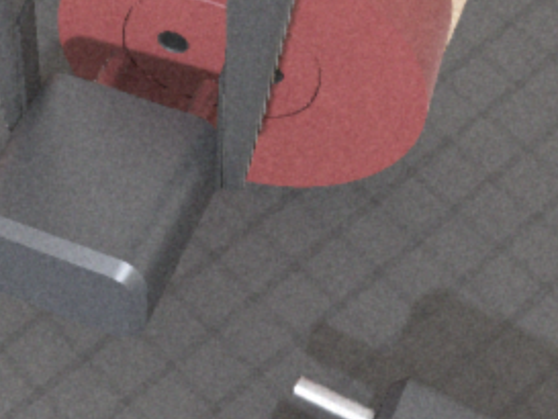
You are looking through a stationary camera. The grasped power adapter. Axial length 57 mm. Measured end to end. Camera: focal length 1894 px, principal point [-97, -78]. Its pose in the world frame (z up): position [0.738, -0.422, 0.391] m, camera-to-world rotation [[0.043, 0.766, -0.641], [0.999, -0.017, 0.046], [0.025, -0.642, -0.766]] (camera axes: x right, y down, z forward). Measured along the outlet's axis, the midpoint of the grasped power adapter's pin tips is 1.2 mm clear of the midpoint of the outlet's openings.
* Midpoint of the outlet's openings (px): [219, 57]
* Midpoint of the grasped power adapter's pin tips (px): [165, 71]
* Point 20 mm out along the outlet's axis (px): [191, 136]
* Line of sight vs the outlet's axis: 53°
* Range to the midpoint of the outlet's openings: 37.5 cm
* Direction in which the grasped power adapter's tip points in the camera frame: [0.46, -0.61, 0.65]
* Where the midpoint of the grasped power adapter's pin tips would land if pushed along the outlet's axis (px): [167, 66]
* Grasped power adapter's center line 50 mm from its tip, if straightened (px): [86, 277]
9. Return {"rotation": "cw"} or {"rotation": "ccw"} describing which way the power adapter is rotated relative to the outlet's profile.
{"rotation": "ccw"}
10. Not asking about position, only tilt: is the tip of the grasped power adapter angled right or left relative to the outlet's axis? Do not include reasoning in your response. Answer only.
Right
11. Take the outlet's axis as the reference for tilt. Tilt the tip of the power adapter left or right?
Left
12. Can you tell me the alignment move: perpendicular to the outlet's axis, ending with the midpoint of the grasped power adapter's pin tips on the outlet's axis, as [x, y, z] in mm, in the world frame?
[3.9, 8.7, 8.3]
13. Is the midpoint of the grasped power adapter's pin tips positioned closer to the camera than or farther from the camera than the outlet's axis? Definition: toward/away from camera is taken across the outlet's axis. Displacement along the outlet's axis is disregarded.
Farther
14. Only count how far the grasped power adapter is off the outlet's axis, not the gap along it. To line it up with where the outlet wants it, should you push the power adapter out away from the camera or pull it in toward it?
Pull in
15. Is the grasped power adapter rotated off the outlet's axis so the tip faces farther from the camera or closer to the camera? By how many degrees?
Farther, 5°
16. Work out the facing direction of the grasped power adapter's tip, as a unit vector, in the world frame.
[-0.86, 0.50, -0.09]
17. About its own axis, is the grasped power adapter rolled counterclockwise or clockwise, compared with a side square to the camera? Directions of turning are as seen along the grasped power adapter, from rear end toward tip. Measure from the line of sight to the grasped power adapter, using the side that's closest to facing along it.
Counterclockwise
